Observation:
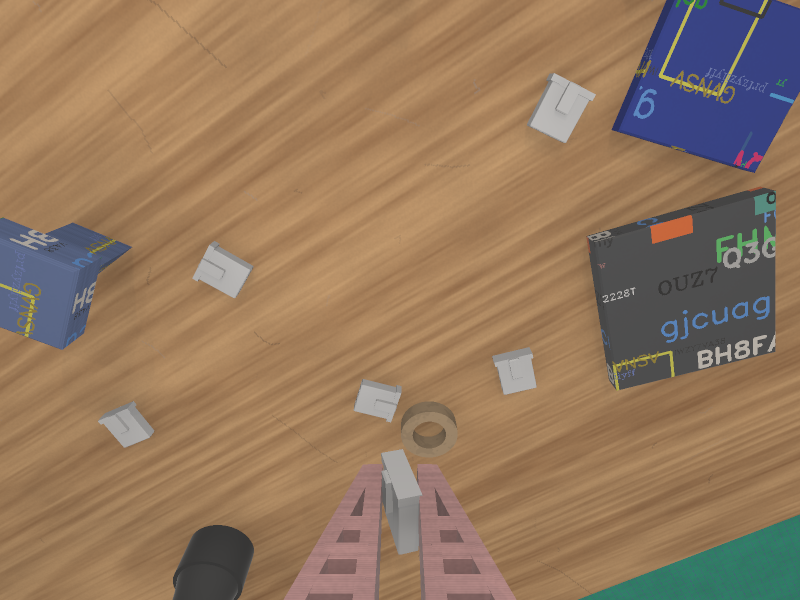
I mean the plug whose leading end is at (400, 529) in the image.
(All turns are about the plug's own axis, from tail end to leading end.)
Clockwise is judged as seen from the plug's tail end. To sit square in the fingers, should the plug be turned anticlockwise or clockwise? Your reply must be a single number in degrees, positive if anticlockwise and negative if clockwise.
-15.2
